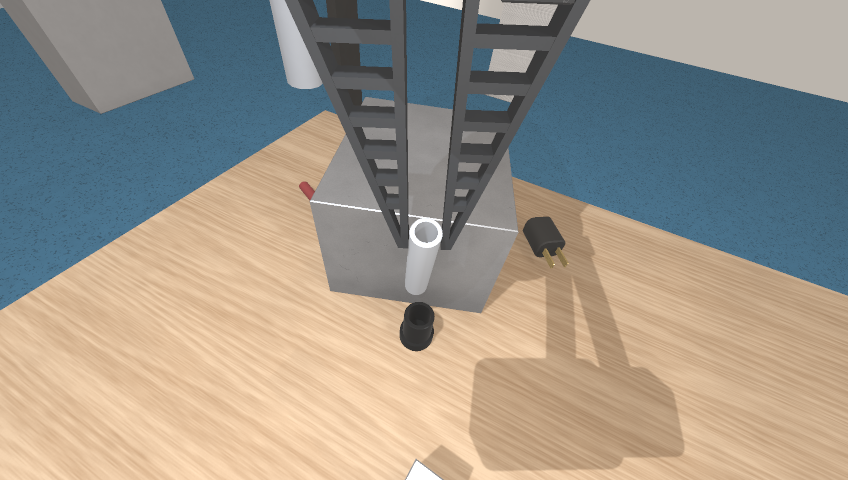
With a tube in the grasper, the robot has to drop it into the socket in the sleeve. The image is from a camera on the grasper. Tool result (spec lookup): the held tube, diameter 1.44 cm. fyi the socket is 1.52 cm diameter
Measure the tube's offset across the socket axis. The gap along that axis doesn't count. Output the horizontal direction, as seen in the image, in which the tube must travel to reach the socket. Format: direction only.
right
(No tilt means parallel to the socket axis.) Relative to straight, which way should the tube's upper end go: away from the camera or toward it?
Its upper end should go away from the camera.
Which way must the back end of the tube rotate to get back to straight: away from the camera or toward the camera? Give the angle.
Away from the camera, 16°
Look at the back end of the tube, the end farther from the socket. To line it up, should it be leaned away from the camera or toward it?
Away
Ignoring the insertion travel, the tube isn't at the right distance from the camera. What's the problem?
It's too far from the camera.
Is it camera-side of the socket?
No.
